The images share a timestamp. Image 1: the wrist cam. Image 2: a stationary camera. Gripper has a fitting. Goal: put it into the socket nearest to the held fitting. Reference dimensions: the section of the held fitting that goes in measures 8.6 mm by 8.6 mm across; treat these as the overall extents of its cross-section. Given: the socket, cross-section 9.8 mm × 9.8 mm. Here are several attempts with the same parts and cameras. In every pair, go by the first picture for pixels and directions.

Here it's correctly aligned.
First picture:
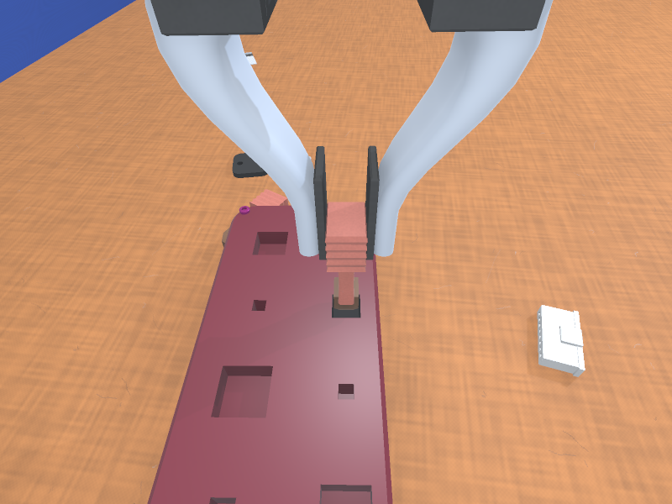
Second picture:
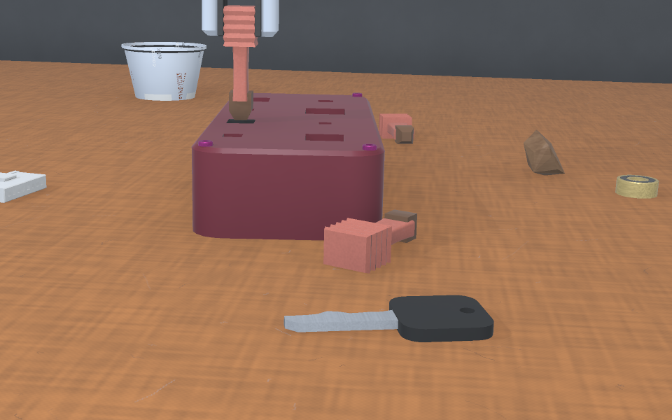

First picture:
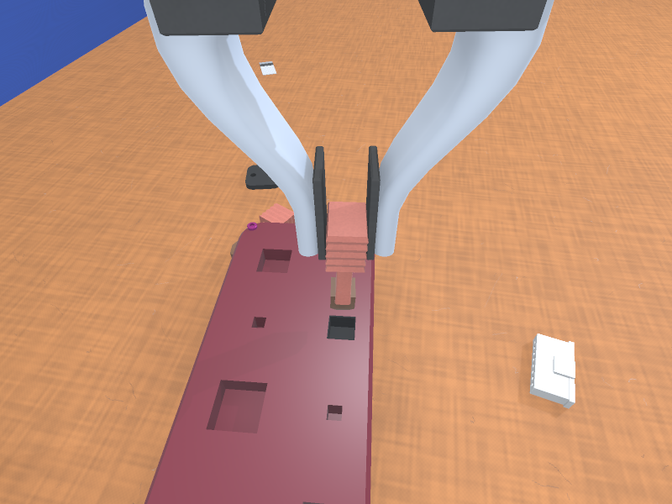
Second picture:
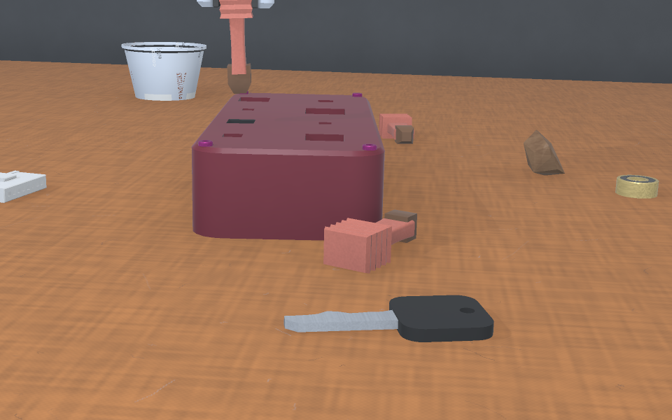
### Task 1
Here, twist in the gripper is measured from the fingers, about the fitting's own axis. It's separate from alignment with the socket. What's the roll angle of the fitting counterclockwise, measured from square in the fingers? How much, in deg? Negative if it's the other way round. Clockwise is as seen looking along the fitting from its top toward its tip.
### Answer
0

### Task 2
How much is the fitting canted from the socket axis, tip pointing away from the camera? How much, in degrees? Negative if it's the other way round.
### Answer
0

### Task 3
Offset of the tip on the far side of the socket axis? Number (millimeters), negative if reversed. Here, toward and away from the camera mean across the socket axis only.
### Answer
3

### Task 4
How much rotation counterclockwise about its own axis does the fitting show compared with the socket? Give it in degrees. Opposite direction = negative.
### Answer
4

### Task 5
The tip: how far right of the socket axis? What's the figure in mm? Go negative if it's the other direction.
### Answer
0
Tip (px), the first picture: (342, 304)

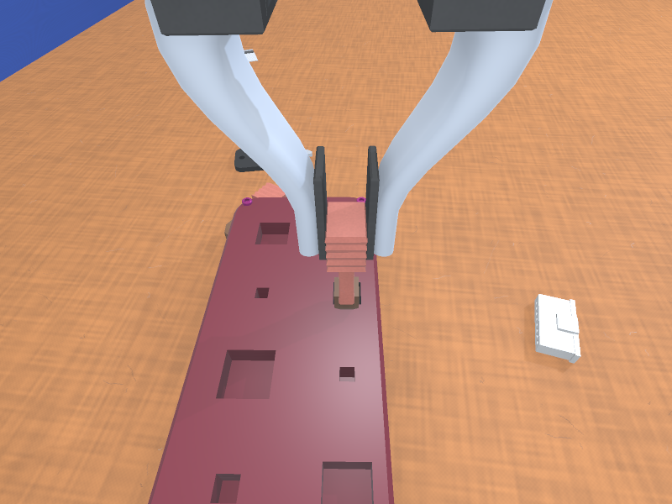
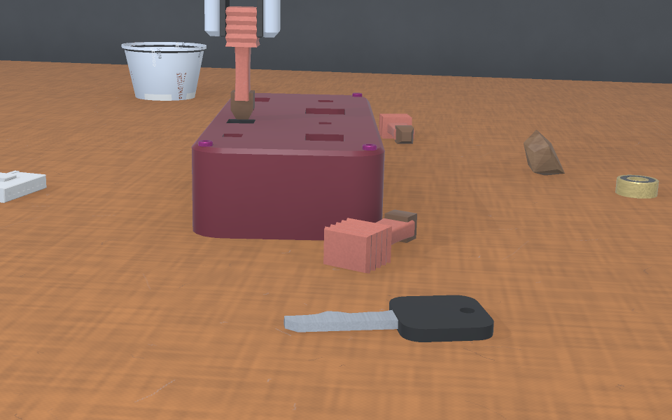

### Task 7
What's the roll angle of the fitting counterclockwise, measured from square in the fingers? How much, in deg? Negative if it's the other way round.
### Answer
0

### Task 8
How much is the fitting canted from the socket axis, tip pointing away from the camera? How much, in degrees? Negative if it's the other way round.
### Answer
0

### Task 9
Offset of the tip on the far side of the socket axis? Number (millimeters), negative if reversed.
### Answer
-5

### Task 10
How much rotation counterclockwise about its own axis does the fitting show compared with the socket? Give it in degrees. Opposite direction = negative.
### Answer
0

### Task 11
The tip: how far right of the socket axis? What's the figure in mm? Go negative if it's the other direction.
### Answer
0
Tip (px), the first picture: (346, 304)

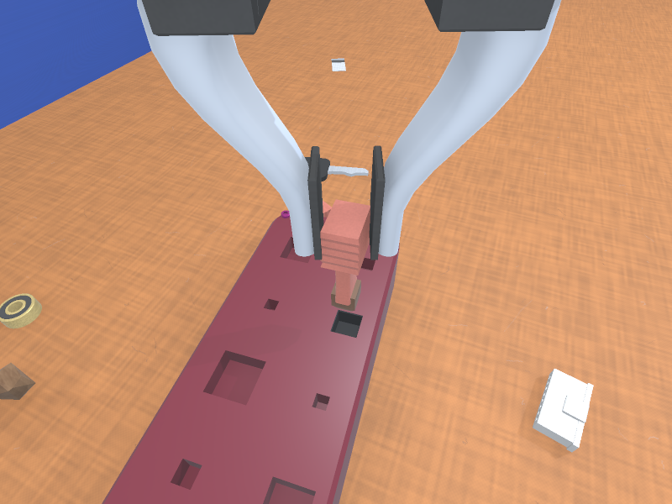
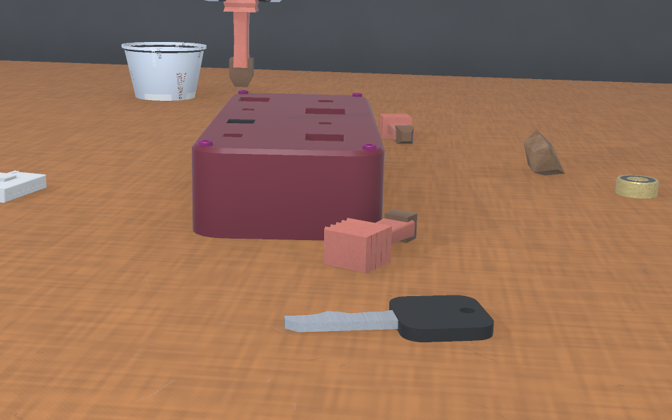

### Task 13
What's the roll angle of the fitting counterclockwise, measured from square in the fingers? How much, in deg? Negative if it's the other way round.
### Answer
-16

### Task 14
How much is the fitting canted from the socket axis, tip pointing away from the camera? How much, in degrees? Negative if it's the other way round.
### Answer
0

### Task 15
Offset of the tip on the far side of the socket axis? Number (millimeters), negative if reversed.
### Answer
0

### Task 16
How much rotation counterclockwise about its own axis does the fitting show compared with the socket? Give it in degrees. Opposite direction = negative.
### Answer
0

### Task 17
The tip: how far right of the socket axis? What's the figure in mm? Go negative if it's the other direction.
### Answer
0
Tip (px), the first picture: (346, 304)

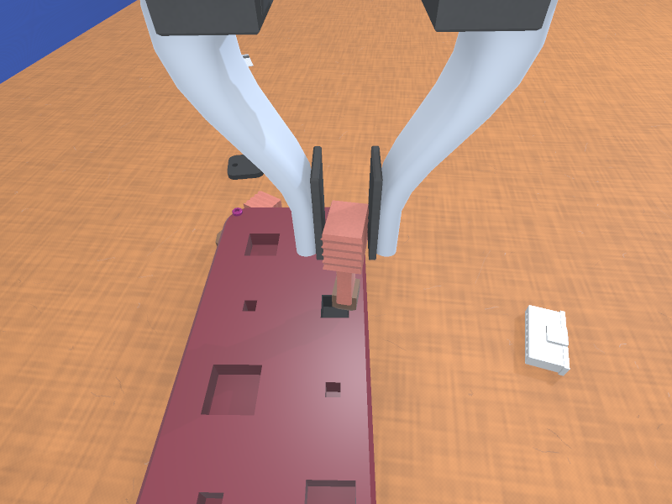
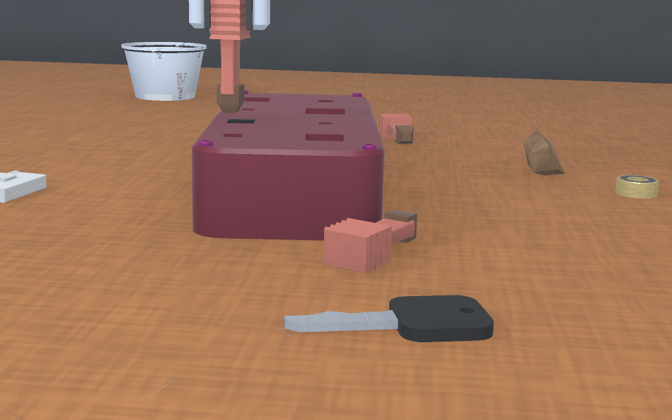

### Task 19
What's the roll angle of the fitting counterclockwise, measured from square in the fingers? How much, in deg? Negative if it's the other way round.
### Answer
-9

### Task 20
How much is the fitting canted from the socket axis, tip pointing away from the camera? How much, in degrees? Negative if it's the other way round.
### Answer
0

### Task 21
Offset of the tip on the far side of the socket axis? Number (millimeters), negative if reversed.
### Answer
-2

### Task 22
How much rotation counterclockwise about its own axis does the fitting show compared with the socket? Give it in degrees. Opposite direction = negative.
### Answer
-9

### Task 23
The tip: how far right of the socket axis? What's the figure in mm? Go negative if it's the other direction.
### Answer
4
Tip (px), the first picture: (346, 304)

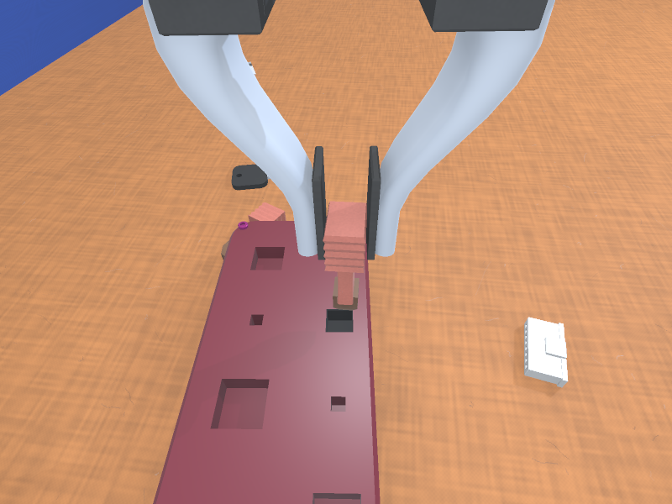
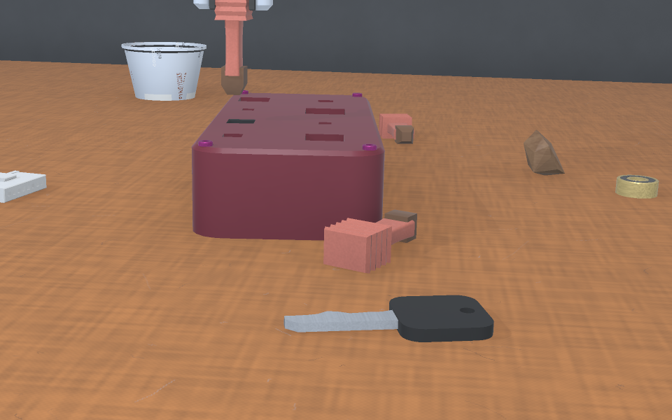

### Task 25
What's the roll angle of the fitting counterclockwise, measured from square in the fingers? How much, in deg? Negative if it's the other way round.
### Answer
-4

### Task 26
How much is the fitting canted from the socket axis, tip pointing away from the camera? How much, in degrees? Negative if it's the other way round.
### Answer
0

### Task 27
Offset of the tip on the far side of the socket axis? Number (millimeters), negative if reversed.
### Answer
0

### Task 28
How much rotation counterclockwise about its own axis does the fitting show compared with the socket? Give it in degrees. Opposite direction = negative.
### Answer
-4

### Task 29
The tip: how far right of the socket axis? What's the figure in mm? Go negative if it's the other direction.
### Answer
3
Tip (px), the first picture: (346, 304)
